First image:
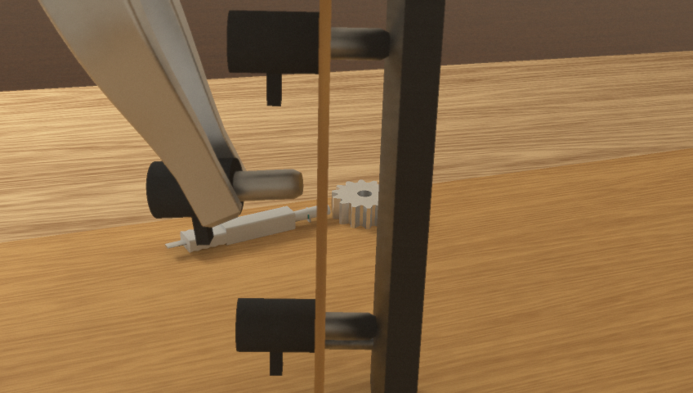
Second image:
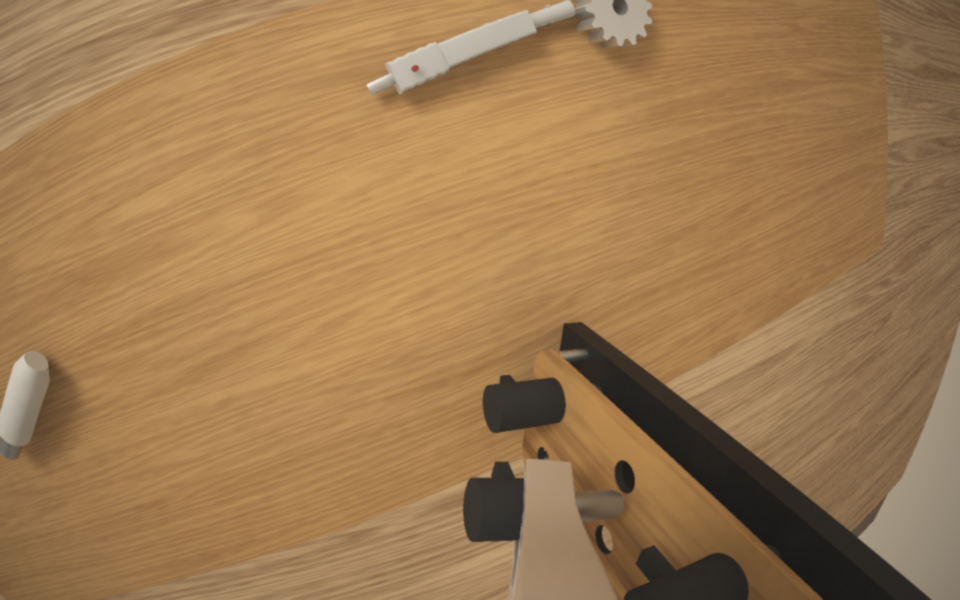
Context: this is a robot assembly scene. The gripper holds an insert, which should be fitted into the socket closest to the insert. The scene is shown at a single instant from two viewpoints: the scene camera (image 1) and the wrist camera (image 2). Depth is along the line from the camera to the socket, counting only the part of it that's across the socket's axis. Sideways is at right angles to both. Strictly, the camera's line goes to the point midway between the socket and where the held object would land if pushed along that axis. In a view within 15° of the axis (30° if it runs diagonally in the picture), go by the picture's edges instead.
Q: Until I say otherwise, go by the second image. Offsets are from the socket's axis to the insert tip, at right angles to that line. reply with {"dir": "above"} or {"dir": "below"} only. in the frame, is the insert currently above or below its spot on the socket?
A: {"dir": "below"}

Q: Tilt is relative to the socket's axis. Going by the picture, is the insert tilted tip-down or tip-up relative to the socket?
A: tip-down
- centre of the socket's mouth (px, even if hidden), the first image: (317, 194)
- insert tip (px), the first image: (301, 183)
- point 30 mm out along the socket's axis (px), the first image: (217, 193)
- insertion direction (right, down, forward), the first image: [1.00, 0.02, 0.02]
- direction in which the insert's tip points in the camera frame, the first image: [0.99, -0.04, -0.15]
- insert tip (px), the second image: (617, 503)
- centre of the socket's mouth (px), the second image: (624, 477)
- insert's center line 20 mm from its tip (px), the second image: (557, 507)
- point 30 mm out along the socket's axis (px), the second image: (535, 499)
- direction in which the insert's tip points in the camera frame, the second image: [0.95, 0.12, 0.27]
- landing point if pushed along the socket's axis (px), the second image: (630, 499)
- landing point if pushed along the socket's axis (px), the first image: (317, 183)

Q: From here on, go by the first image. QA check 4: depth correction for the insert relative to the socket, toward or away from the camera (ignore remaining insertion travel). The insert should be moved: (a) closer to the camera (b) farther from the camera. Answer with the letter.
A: b

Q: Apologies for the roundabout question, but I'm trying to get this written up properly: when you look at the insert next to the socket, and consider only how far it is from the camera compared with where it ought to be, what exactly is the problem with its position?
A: It's too close to the camera
